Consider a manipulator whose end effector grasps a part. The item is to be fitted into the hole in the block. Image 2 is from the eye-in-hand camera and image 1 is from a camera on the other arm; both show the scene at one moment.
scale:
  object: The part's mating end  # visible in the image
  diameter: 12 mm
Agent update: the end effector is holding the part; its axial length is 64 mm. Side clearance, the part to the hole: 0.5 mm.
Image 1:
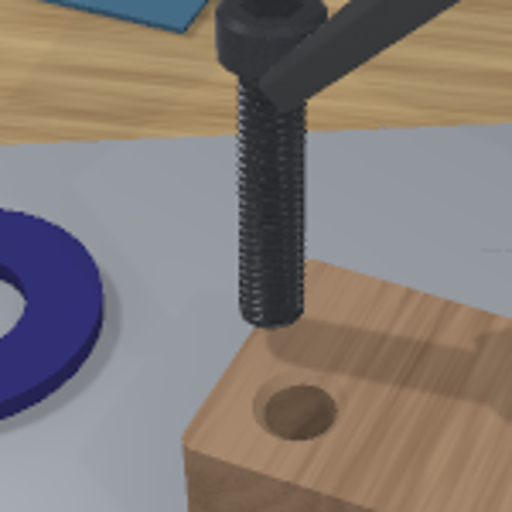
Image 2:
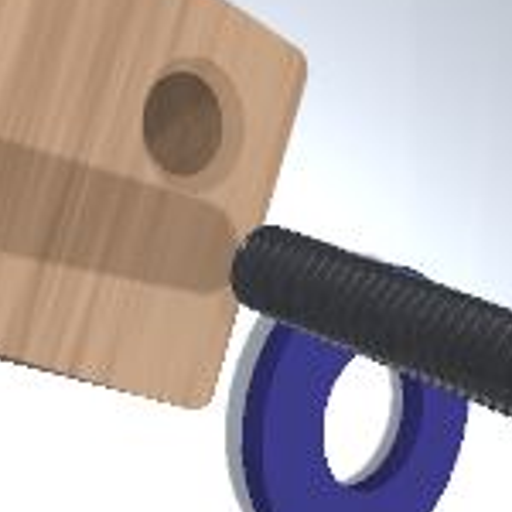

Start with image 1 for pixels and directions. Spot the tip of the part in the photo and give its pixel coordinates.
(271, 310)
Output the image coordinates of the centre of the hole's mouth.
(300, 404)
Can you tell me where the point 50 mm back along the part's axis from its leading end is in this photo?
(272, 76)
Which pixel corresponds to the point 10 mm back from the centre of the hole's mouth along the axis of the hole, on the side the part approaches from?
(299, 366)
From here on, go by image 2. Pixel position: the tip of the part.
(262, 267)
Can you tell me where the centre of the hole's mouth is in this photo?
(194, 125)
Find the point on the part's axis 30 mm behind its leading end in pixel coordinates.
(436, 334)
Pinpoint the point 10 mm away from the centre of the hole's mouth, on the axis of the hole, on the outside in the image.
(251, 131)
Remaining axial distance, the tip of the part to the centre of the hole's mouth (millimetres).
6 mm
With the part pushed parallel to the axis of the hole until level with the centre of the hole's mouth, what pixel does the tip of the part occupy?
(232, 261)
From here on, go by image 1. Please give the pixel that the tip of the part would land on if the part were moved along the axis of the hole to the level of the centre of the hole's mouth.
(272, 332)
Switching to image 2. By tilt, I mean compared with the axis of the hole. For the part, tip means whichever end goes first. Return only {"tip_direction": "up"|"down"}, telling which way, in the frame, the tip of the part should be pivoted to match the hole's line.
{"tip_direction": "down"}
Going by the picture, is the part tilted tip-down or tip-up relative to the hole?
tip-up
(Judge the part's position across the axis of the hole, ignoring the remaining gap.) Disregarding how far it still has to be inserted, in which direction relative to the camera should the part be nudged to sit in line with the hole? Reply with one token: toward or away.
toward
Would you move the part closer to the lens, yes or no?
Yes
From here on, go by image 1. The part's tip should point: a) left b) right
b
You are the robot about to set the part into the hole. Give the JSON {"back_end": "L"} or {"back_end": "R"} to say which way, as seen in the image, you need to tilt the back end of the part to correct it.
{"back_end": "L"}
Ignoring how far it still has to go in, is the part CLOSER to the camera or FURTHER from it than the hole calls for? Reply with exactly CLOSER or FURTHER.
FURTHER
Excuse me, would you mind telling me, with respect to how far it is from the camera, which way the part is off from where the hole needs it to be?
Too far from the camera
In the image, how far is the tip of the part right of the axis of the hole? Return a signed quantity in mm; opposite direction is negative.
-4
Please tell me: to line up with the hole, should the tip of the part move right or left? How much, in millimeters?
Right, 4 mm
